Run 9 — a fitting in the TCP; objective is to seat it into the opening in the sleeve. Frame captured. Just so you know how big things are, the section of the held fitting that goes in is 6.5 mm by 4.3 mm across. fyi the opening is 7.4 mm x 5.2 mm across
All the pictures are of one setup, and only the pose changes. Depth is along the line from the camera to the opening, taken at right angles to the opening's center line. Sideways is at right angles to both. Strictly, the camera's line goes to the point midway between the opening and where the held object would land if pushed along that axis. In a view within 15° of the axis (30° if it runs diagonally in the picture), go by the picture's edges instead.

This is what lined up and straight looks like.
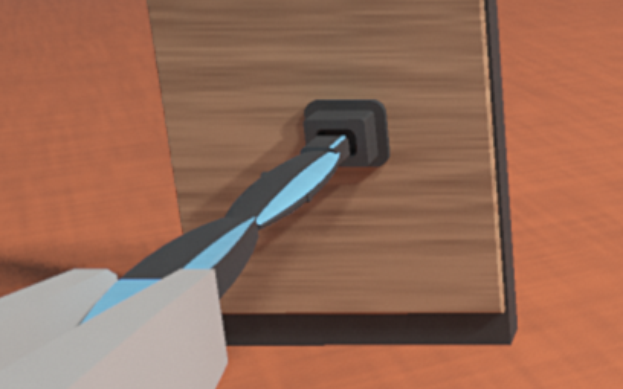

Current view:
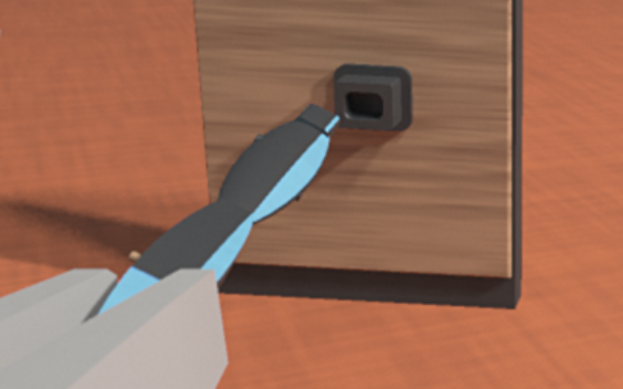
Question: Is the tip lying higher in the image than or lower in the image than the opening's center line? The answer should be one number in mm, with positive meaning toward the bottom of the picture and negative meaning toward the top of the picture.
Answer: -2

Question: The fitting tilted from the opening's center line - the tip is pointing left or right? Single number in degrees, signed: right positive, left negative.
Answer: -1
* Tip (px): [322, 118]
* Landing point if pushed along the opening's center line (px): [347, 98]
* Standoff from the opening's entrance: 15 mm

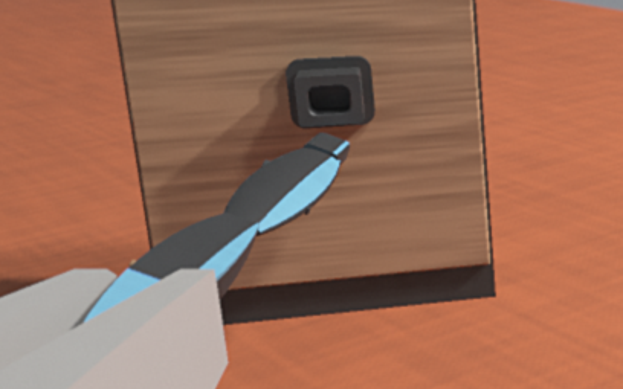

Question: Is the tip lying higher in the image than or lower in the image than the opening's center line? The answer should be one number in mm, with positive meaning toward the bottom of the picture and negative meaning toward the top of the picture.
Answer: 9

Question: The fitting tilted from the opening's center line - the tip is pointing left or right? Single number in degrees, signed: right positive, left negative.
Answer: 15
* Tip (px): [333, 145]
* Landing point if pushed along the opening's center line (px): [333, 144]

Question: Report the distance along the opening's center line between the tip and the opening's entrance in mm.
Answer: Hard to tell from nearly end-on: probably 0 to 13 mm. A side view would settle it.

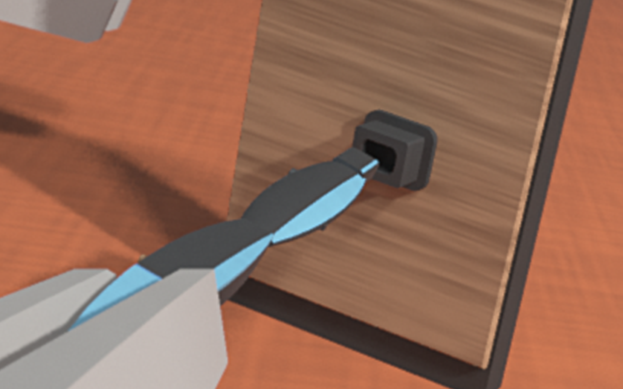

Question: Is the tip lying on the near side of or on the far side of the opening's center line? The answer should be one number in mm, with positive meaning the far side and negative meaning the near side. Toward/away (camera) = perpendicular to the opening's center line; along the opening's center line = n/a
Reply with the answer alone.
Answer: 0

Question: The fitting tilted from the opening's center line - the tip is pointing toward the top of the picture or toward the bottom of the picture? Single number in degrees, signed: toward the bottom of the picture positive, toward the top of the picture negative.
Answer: -7
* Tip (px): [362, 162]
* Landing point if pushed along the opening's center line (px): [377, 156]
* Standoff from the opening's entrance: 5 mm

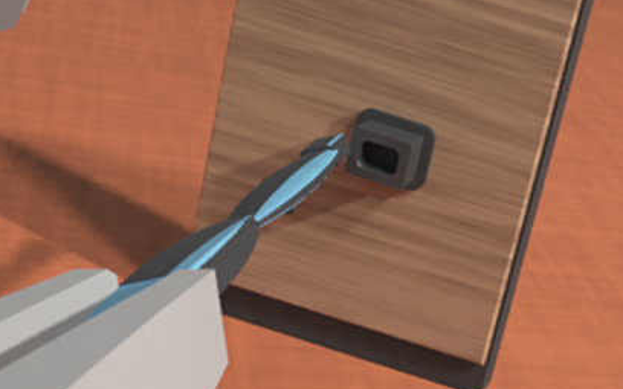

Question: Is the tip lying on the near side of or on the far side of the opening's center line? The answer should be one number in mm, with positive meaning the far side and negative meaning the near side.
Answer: 6

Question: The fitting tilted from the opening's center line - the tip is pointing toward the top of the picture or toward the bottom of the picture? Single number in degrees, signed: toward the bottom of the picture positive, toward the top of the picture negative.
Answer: -5
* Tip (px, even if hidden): [333, 145]
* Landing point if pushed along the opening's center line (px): [334, 145]
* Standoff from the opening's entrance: 0 mm

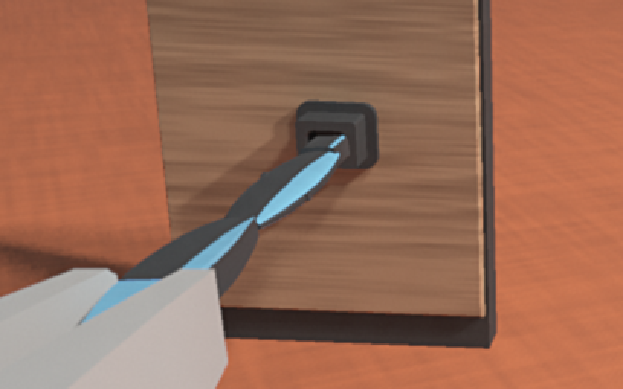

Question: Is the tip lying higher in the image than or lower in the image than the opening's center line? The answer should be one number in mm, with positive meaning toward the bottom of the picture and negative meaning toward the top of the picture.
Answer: -1

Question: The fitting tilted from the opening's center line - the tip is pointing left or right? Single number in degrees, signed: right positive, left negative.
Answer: 0
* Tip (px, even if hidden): [333, 145]
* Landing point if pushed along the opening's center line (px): [342, 138]
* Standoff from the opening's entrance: 5 mm

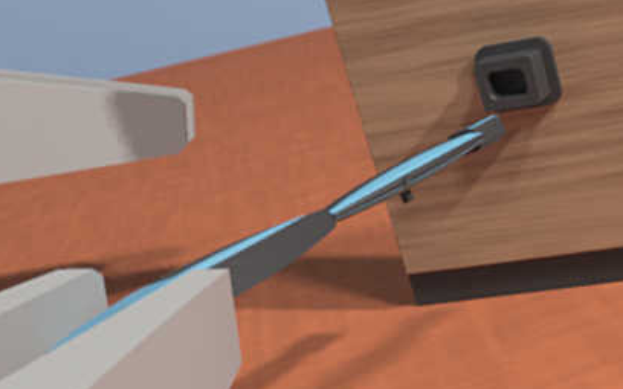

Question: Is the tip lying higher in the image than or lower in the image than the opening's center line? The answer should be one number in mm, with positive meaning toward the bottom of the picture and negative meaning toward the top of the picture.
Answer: 5

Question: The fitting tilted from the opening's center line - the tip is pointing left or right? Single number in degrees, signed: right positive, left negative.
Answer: 16
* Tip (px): [491, 128]
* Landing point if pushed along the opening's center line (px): [513, 109]
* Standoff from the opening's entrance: 13 mm

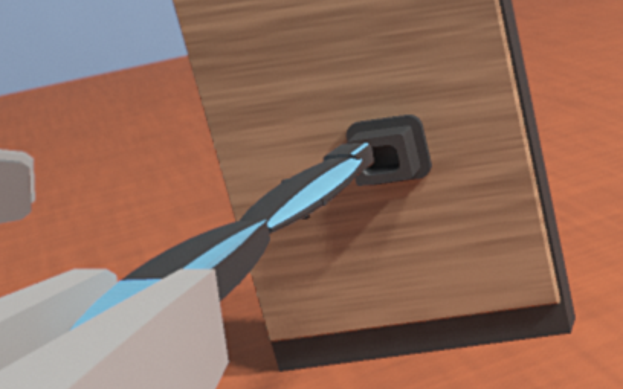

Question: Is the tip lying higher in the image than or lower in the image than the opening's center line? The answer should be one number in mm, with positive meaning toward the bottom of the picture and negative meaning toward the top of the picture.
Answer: -5

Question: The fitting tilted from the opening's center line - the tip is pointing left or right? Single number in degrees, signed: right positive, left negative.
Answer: 4
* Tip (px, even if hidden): [357, 153]
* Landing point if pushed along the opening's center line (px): [375, 136]
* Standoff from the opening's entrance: 12 mm
